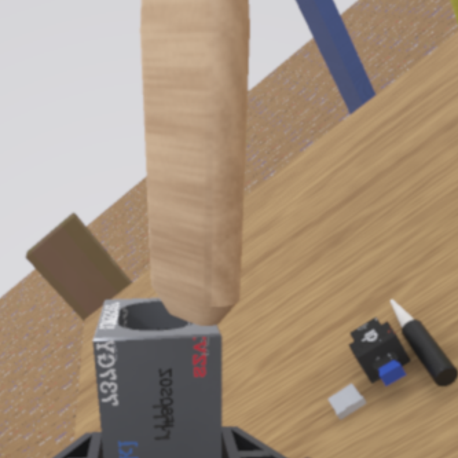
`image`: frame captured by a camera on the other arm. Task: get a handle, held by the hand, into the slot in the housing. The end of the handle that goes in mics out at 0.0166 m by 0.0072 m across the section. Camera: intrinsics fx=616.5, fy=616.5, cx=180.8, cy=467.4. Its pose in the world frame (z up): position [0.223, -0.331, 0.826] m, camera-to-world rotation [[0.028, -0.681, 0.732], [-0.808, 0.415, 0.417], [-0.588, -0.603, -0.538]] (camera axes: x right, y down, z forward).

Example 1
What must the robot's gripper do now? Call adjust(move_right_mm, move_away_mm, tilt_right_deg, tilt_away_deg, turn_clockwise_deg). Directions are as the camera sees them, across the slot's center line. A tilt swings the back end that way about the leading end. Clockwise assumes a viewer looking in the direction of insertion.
adjust(-6.5, 22.3, 0, 7, 38)
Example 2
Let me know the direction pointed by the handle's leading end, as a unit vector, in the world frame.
[-0.14, 0.57, -0.81]
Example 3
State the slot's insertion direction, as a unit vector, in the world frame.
[-0.27, 0.54, -0.80]
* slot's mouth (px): (156, 314)
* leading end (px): (194, 316)
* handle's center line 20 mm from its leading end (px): (193, 176)
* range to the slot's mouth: 12.2 cm
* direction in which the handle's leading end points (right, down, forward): [0.02, 0.82, 0.57]
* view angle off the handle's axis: 69.2 degrees
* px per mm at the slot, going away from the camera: 1.2
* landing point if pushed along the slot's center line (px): (194, 346)
